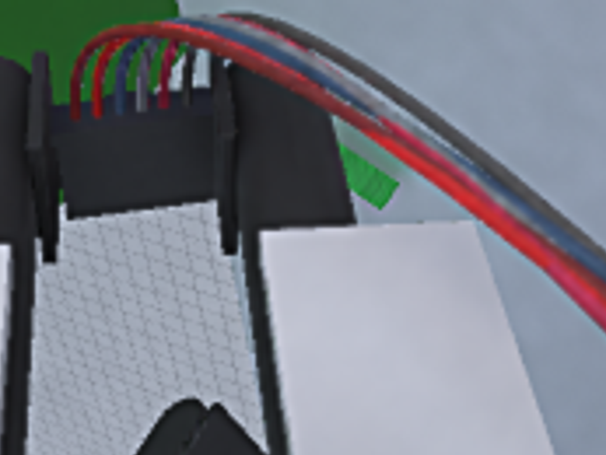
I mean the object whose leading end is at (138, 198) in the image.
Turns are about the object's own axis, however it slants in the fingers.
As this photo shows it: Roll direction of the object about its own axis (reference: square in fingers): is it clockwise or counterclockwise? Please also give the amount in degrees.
counterclockwise, 6°

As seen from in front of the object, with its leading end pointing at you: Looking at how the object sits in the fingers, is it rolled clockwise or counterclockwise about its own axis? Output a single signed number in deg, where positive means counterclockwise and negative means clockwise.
-6

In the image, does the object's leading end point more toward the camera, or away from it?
away
